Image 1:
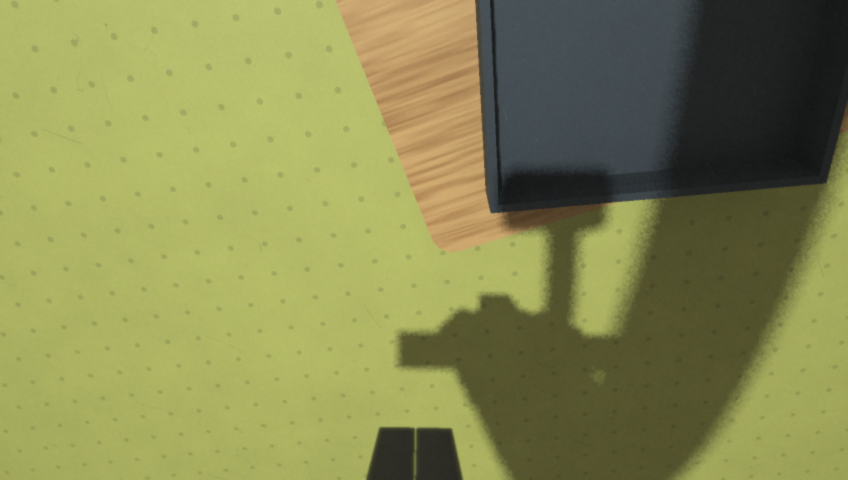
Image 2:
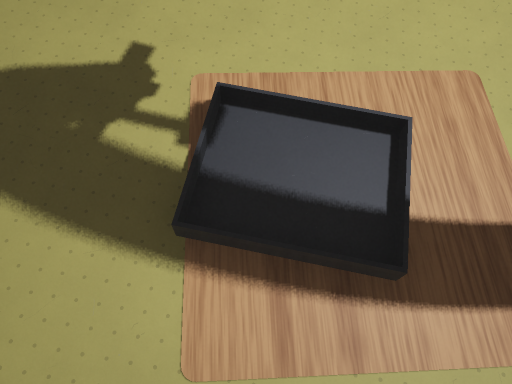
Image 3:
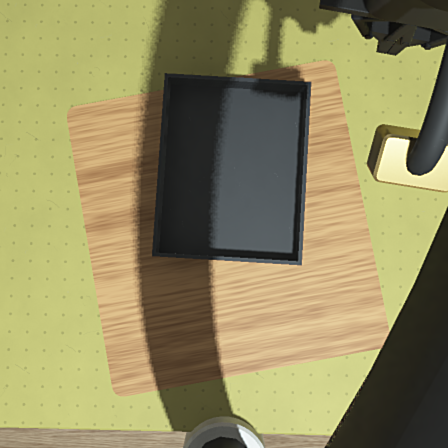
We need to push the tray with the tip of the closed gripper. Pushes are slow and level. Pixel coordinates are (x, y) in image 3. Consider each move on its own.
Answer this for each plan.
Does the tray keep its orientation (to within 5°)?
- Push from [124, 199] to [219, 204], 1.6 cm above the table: No
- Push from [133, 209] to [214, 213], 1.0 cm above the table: No
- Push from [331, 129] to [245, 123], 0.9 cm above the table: No
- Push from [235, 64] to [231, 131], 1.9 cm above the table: Yes
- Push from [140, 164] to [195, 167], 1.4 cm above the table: Yes
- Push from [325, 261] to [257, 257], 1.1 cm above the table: No
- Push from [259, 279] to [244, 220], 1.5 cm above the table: Yes
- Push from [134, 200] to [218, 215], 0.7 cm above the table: No
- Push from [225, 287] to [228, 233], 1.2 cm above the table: Yes
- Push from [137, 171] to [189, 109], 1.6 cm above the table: No
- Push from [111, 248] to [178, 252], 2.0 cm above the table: No
